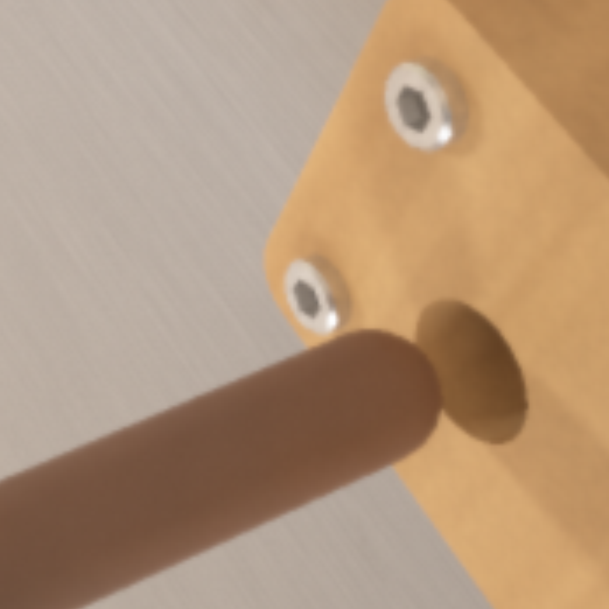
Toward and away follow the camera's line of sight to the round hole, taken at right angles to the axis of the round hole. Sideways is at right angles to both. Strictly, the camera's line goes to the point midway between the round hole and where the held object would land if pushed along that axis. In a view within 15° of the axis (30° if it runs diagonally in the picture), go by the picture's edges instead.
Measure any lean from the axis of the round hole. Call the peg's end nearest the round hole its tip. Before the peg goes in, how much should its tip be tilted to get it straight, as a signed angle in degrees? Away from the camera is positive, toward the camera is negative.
+3.2°

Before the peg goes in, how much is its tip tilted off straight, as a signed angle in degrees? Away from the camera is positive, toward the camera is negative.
-3.2°

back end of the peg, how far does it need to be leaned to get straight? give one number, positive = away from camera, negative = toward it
-3.2°

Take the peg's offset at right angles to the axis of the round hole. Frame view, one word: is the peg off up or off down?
up
